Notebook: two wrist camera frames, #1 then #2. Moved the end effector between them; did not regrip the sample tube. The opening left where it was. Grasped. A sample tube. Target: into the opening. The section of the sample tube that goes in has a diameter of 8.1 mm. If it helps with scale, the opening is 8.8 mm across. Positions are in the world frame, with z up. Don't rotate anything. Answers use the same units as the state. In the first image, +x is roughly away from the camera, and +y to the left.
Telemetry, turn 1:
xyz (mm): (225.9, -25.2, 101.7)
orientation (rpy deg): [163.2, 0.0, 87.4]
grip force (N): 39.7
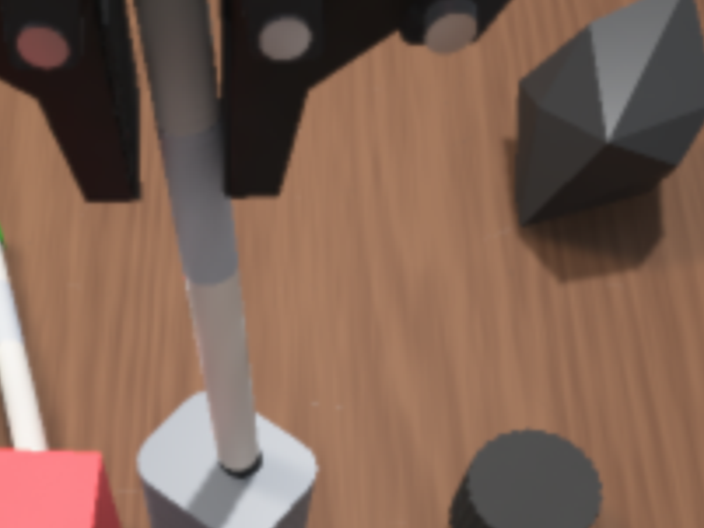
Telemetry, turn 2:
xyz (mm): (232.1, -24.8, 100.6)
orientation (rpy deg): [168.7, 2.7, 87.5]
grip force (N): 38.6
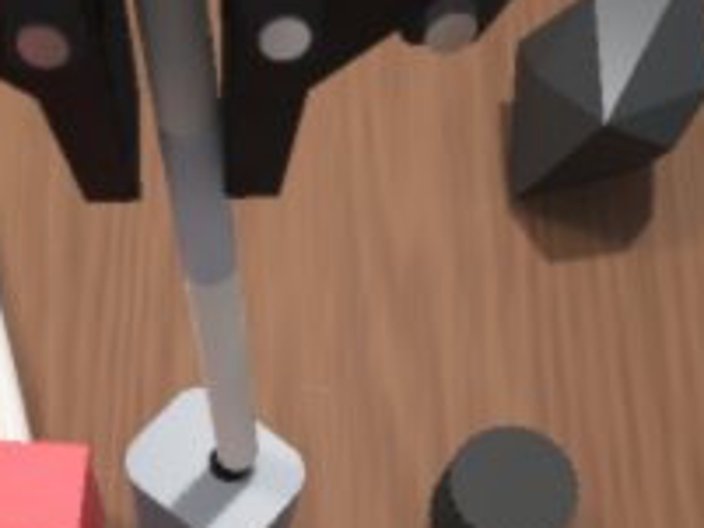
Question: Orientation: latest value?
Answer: [168.7, 2.7, 87.5]
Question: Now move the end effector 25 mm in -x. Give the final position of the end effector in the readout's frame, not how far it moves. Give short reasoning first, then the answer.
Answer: Now at (232.1, -24.8, 100.6)
Move by (-25.0, 0.0, 0.0)
x: 232.1 - 25.0 = 207.1
y: -24.8 + 0.0 = -24.8
z: 100.6 + 0.0 = 100.6
Final answer: (207.1, -24.8, 100.6)
